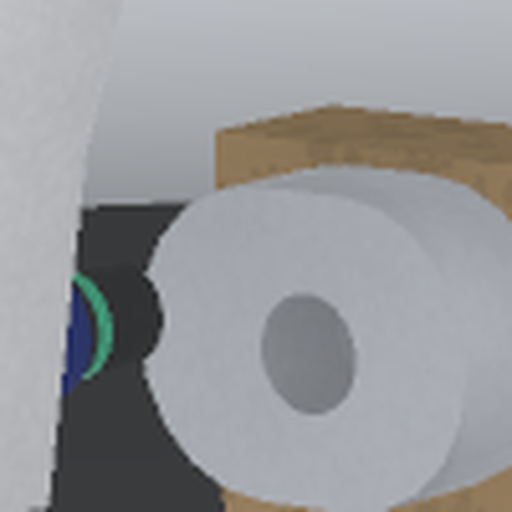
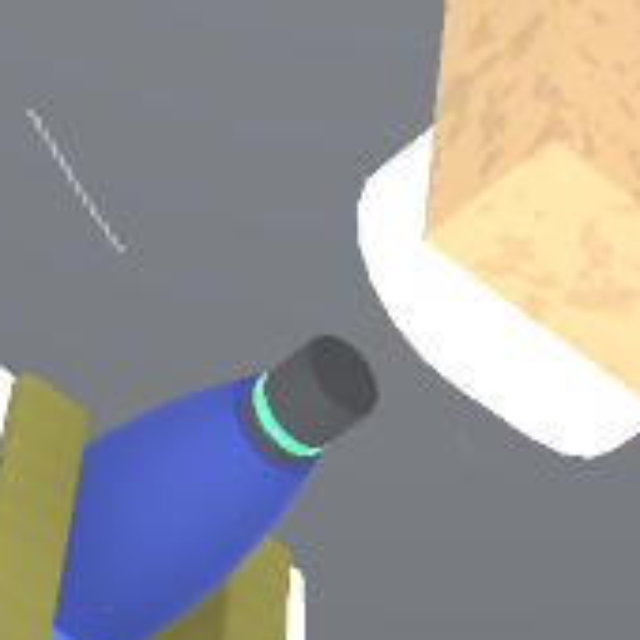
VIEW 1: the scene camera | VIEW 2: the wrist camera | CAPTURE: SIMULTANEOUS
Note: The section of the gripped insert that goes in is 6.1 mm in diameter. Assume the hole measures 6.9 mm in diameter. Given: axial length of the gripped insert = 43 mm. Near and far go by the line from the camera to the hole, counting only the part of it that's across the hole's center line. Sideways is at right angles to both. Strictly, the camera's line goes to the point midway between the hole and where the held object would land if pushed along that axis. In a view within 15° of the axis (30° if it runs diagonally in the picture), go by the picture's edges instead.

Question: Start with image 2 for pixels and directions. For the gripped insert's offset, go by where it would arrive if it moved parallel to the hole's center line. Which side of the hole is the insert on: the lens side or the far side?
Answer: the lens side
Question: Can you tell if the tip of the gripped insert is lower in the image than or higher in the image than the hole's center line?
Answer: Higher
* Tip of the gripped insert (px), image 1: [124, 312]
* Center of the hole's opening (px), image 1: [308, 354]
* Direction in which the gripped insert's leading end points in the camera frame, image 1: [0.54, -0.10, 0.84]
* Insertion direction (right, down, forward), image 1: [0.53, -0.10, 0.84]
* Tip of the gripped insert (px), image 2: [344, 374]
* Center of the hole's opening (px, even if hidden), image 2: [506, 310]
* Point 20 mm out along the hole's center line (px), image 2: [305, 456]
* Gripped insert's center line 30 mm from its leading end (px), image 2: [68, 577]
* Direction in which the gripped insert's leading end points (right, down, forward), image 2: [0.68, -0.48, -0.55]
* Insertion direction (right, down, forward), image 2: [0.67, -0.48, -0.56]
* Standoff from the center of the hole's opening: 9.1 mm
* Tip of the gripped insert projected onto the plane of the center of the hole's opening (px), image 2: [440, 302]
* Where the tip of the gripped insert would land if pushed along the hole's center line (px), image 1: [232, 285]
